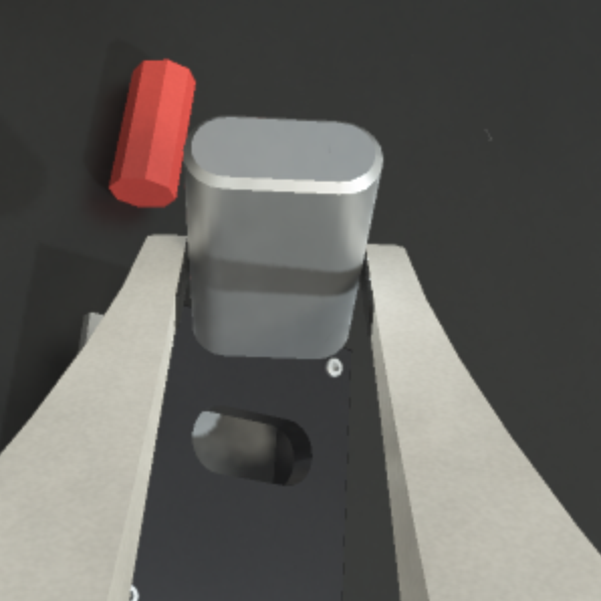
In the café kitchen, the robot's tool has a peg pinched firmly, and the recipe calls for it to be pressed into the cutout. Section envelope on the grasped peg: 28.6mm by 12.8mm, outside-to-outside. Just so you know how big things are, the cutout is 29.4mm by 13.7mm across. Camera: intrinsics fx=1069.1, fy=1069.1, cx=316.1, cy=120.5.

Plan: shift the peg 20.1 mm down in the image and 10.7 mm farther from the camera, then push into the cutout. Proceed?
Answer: Not yet. Swing the peg's tail end 21.6° down in the image and 25.2° farther from the camera, pivoting on its tip. Then make that move, and guide it straight in.
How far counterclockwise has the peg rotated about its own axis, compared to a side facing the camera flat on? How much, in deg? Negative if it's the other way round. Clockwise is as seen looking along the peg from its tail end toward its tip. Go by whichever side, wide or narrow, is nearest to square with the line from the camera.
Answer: 1.6
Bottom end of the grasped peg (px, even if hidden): (270, 327)
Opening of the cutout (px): (254, 445)
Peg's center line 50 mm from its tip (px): (282, 171)
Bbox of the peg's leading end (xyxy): [199, 300, 341, 355]
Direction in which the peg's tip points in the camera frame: [-0.07, 0.61, 0.79]
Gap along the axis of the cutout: 33.3 mm
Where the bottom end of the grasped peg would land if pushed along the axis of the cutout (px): (182, 365)
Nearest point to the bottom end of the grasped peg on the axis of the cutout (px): (350, 418)
